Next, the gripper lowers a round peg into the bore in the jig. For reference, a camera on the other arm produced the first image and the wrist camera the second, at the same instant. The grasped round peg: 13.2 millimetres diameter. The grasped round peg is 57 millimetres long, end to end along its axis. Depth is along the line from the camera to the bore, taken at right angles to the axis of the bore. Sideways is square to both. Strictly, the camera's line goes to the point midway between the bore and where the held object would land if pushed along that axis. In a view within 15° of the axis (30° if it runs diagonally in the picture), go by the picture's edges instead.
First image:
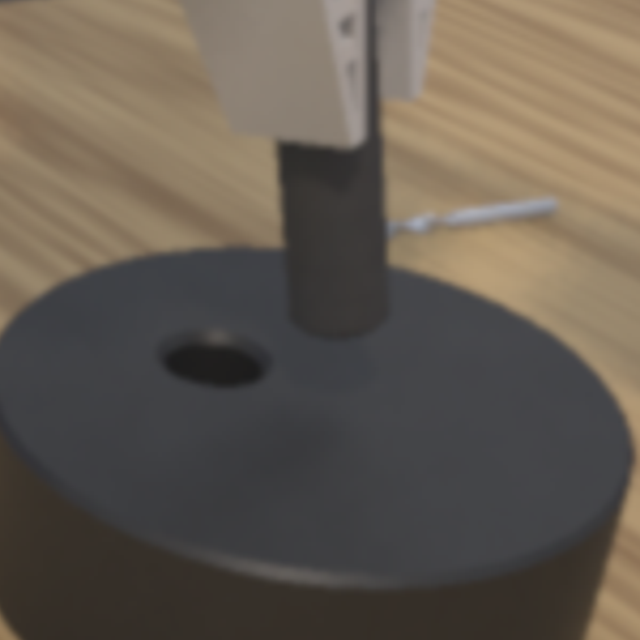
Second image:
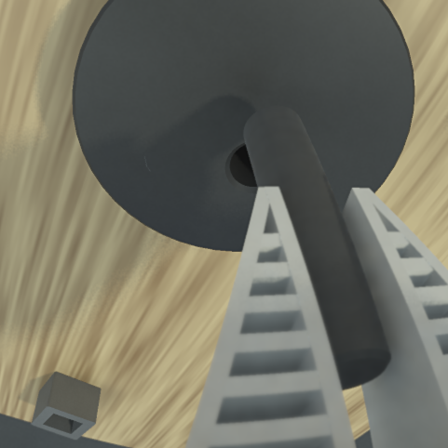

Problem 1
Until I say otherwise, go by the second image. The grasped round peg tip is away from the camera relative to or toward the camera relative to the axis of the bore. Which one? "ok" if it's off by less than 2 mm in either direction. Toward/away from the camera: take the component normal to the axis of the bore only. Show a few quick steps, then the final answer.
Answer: The second image: leading end at (272, 128), bore at (255, 167)
The first image: leading end at (340, 318), bore at (214, 358)
Let g be the gap along the axis, d the offset away from the second image's camera, and s the offset to the right in the second image
s ≈ 6.5 mm
In the second image it looks -7.6 mm out along the axis: 0.52 g + 0.85 d - 0.04 s = -7.6
In the first image it looks 6.9 mm out along the axis: 0.88 g + 0.04 d - 0.47 s = 6.9
Solving: g = 12.0 mm, d = -16.0 mm
=> toward

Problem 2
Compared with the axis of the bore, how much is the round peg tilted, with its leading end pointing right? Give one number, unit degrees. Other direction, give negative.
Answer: -1

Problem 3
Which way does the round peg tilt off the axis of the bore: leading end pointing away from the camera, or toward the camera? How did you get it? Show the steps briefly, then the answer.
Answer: If it were straight, the round peg would be seen about 27° from end-on
It's seen about 38° from end-on
Its rear end leans 38 - 27 = 11° away from the camera, so its leading end points toward the camera
=> toward

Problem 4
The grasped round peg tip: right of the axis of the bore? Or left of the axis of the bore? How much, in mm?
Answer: right, 6.5 mm
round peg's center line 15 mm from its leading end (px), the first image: (333, 209)
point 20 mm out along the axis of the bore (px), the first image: (230, 222)
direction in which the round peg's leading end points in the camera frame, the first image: [0.12, 0.90, 0.43]
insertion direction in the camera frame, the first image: [-0.07, 0.89, 0.45]
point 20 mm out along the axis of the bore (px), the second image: (266, 213)
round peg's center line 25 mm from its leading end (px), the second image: (301, 210)
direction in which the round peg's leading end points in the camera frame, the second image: [-0.03, -0.77, 0.63]
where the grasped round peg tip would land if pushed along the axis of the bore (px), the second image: (264, 107)
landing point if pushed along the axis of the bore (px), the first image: (326, 400)
